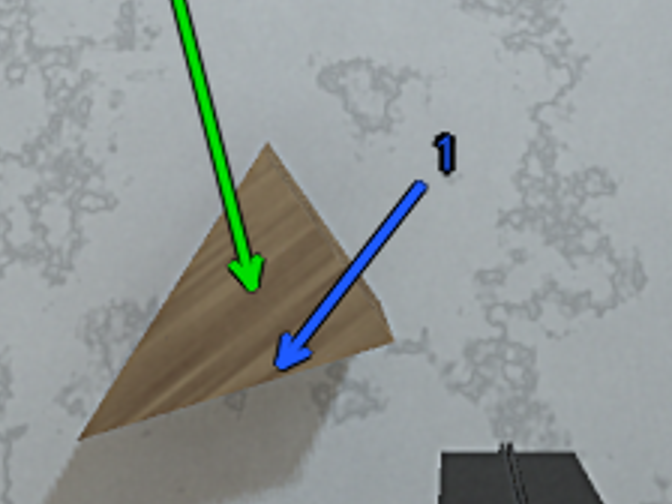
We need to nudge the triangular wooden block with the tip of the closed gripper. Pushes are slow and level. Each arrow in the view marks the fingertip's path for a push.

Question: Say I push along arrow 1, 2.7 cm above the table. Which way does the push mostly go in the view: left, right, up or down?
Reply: down

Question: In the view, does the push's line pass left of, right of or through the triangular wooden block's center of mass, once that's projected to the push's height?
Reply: Right of it

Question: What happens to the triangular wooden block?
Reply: It slides, and turns clockwise by about 50° (seen from above).
